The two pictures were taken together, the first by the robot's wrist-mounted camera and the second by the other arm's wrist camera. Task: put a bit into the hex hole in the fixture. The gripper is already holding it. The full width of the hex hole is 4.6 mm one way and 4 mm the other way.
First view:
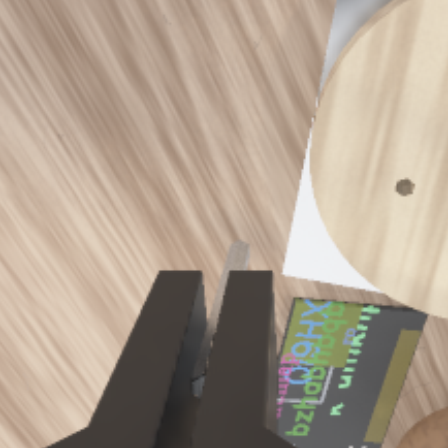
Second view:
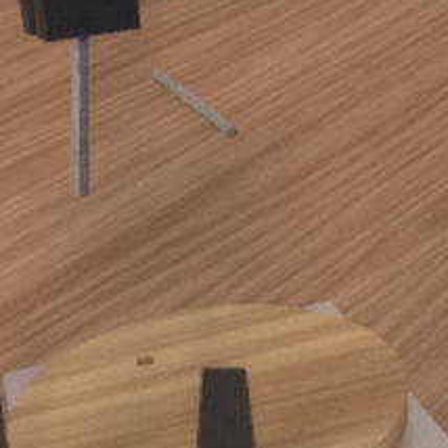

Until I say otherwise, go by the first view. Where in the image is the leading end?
[240, 249]
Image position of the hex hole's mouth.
[404, 187]
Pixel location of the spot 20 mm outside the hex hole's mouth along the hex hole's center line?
[408, 233]
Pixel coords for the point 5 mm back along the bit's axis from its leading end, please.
[237, 258]
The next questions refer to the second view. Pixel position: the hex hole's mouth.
[145, 361]
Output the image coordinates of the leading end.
[81, 195]
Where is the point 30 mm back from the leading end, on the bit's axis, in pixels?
[80, 62]
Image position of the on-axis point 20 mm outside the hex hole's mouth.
[130, 279]
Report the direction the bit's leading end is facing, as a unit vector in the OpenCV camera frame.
[-0.07, 0.89, 0.45]
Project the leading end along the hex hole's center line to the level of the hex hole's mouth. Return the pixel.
[104, 309]
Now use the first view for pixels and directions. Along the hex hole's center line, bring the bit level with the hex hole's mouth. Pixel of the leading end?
[255, 178]
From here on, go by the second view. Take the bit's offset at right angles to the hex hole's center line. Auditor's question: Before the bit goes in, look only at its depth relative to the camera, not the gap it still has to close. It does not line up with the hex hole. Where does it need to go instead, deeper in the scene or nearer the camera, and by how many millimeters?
Nearer the camera, 32 mm
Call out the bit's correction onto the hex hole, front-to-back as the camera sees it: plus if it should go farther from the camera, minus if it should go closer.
-32 mm
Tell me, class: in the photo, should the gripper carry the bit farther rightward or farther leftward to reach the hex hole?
It should carry it farther rightward.
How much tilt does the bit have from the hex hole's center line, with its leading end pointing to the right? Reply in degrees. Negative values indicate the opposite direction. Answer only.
-11
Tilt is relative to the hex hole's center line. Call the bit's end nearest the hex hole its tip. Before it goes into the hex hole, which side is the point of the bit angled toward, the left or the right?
It's angled toward the left.
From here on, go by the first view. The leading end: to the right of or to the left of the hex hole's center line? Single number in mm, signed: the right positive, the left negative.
-33
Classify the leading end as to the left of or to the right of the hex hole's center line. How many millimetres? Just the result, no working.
left, 33 mm
